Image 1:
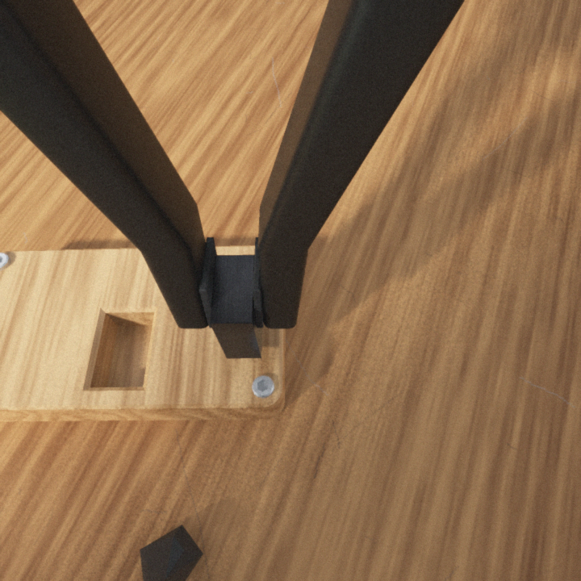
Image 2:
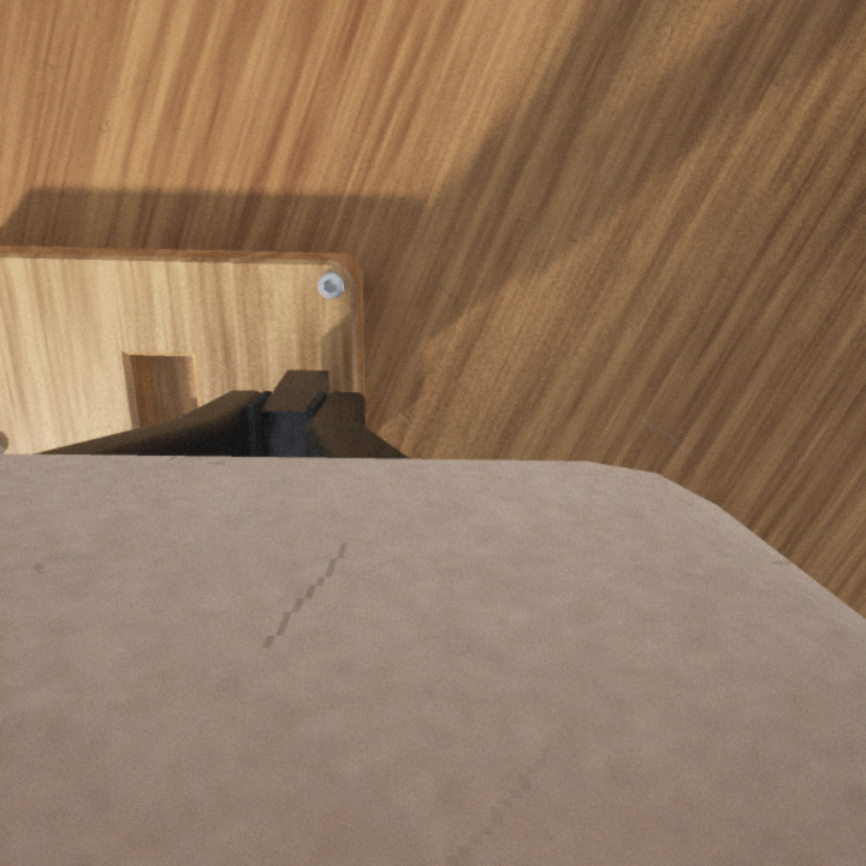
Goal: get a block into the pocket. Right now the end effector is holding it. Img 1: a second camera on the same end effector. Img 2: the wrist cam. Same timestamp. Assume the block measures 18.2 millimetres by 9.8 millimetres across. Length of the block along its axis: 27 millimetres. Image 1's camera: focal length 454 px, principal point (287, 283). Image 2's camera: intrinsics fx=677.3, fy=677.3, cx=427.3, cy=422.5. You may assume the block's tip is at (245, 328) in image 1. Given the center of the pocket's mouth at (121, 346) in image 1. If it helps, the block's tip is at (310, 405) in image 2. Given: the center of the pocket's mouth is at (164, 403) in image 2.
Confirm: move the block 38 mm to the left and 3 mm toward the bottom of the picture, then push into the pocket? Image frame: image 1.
Yes. It's already straight, so go ahead.
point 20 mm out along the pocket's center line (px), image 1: (94, 320)
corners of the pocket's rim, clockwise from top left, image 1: (103, 311), (153, 310), (141, 385), (88, 386)
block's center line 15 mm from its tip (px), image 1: (239, 308)
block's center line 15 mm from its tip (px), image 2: (298, 429)
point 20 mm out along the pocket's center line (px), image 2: (130, 431)
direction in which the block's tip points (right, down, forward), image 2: [0.01, -0.37, 0.93]
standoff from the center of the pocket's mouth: 7 mm
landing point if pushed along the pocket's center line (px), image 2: (315, 397)
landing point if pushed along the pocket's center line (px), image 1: (248, 336)

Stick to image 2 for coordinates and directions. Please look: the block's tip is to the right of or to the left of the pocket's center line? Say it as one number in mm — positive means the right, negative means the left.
39

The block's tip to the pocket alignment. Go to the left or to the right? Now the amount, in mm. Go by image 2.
39 mm left
